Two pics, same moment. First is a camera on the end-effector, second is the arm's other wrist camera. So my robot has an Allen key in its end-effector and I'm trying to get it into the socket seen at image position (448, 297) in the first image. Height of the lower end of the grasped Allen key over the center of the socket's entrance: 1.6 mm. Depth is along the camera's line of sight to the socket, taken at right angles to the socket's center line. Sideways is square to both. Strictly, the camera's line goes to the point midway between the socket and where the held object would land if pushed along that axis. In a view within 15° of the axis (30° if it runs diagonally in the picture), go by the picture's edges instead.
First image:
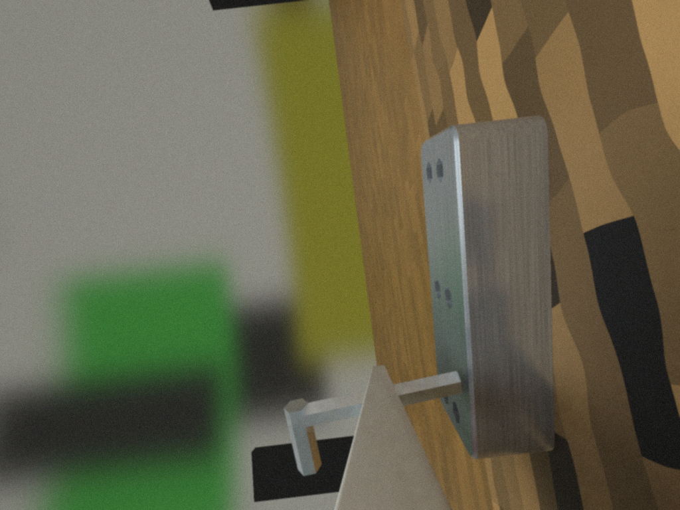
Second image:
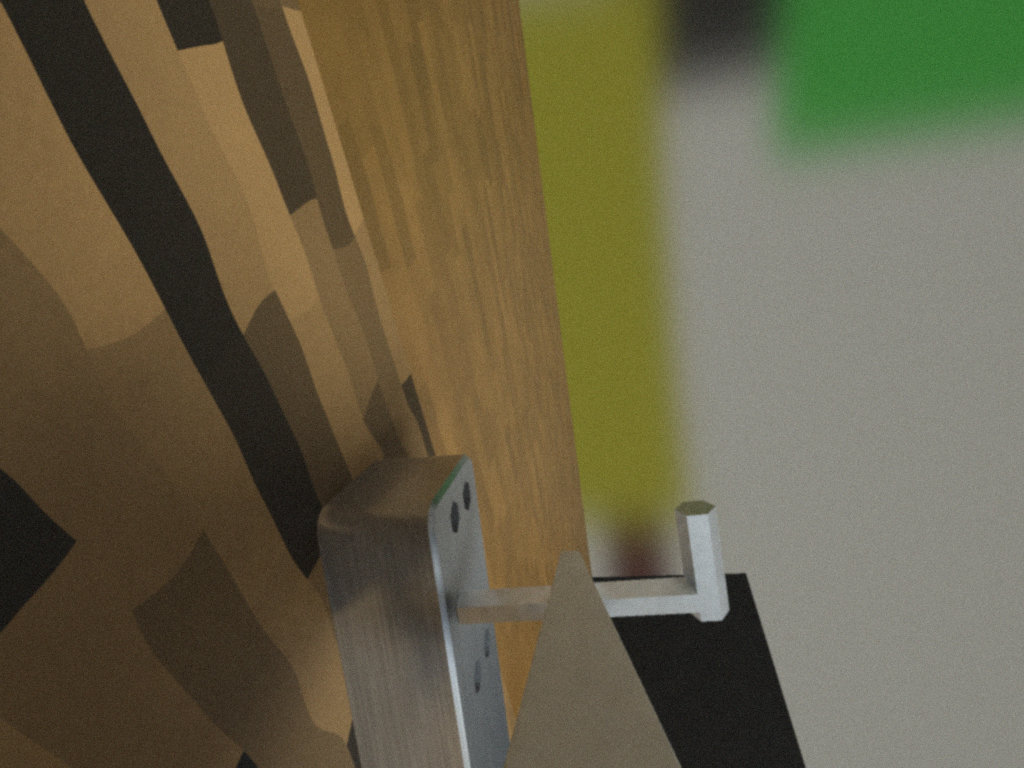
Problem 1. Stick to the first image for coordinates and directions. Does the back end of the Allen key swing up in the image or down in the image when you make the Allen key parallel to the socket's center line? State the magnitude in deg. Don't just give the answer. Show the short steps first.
Tip at (458, 381)
50 mm back along its center line: (333, 408)
If it were straight, that would be at (332, 396)
The difference has a component of 11.8 px down in the image
At about 2.75 px/mm, that's 11.8 / 2.75 = 4.3 mm
Its back end leans asin(4.3 / 50) = 5° that way, so its tip points up in the image
=> Up, 5 deg
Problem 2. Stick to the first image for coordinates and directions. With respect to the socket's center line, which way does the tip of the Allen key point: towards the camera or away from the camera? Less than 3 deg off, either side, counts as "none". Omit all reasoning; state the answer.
none
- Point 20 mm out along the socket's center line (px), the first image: (400, 303)
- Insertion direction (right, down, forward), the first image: [0.99, -0.11, 0.01]
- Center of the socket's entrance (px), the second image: (477, 676)
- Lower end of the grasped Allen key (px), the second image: (460, 607)
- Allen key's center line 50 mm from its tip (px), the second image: (648, 596)
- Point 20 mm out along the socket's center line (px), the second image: (543, 676)
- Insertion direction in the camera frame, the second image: [-0.98, 0.08, 0.16]
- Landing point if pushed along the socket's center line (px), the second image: (454, 607)
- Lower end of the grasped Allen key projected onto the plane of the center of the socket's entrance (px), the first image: (462, 381)
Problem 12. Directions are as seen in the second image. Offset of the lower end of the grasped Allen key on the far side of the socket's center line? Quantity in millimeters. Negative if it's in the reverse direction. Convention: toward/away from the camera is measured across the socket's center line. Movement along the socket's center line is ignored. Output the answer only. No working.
-27.6
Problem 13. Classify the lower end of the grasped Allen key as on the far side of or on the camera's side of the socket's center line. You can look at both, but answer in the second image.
Camera's side
